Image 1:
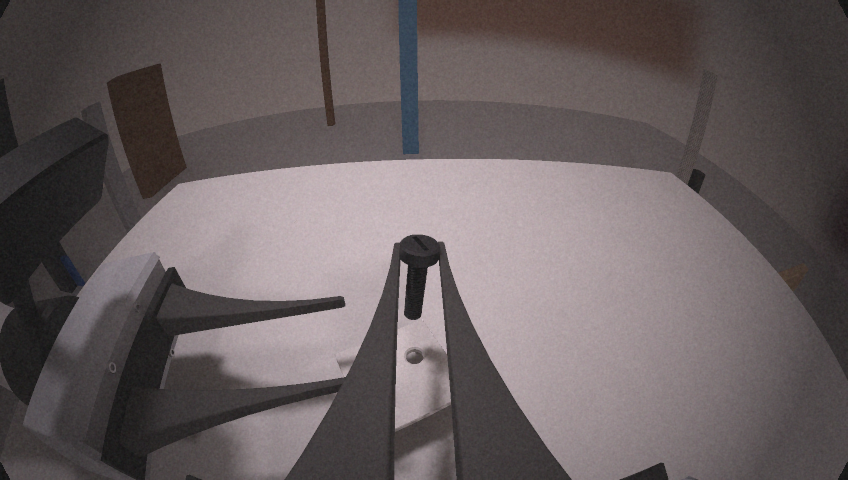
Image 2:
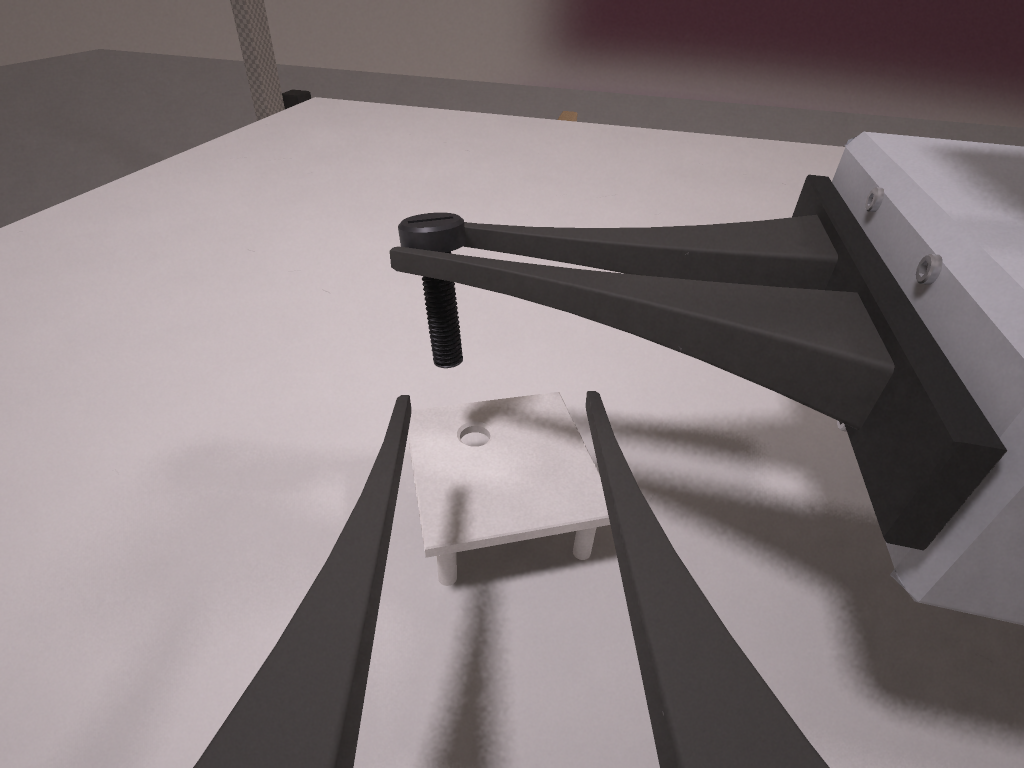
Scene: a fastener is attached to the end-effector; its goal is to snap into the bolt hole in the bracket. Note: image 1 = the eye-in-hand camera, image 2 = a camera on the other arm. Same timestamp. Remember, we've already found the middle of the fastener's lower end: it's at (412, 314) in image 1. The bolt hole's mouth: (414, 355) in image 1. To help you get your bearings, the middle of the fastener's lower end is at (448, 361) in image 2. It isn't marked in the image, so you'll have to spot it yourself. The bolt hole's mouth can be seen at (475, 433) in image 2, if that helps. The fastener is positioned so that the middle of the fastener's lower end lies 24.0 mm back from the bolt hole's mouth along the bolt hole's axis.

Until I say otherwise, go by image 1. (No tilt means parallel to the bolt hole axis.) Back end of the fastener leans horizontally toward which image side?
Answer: Right
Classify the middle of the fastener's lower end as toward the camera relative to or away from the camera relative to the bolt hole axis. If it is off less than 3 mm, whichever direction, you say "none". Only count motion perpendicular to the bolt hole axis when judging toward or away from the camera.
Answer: away
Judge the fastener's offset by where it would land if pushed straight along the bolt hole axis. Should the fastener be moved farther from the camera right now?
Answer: No
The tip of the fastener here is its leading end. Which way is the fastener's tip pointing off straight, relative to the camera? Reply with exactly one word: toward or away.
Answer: toward
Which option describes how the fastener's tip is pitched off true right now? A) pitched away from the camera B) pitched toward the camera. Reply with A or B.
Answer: B
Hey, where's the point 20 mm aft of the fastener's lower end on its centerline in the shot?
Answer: (416, 278)
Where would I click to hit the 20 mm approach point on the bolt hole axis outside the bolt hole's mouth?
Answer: (413, 332)
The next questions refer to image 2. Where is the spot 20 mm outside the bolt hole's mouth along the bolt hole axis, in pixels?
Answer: (475, 378)
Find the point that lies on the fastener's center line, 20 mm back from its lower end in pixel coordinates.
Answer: (439, 289)
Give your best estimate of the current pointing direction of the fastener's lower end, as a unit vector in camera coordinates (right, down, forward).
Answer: [0.06, 0.86, 0.51]
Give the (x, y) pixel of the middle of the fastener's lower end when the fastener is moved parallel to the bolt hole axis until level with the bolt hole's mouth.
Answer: (450, 429)
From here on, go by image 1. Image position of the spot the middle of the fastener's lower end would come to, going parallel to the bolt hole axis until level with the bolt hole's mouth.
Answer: (414, 343)
